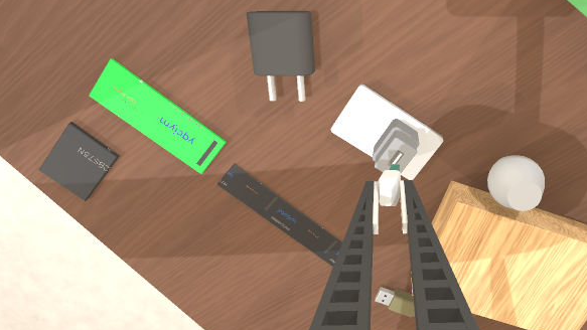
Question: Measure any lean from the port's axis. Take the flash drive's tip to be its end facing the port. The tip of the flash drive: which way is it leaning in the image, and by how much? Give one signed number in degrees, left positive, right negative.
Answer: -9°
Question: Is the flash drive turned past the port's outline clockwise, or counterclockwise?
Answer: counterclockwise
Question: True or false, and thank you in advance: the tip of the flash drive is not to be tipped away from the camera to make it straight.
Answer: True
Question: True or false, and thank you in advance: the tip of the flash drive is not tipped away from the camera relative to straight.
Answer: False
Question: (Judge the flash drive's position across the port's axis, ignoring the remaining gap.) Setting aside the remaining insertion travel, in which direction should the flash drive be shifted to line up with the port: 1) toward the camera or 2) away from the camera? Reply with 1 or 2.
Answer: 2
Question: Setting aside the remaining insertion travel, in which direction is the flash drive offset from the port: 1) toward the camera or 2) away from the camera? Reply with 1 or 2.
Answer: 1
